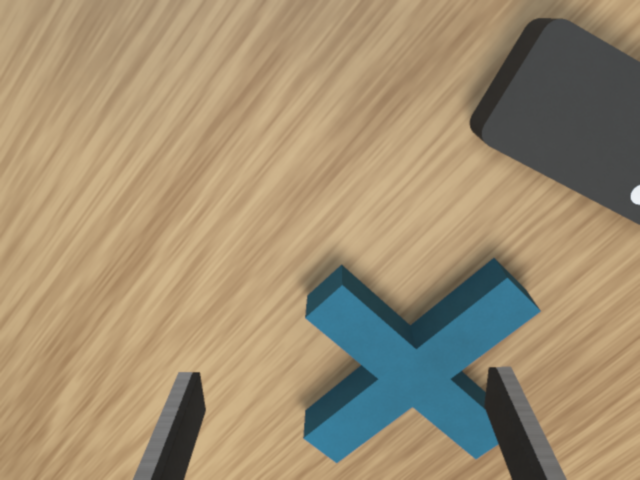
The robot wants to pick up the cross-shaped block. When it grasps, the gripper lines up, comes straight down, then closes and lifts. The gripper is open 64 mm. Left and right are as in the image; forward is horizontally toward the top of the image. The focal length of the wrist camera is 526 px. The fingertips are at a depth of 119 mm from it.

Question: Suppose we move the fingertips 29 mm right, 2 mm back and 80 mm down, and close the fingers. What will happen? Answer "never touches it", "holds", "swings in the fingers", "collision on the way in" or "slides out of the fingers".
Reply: never touches it
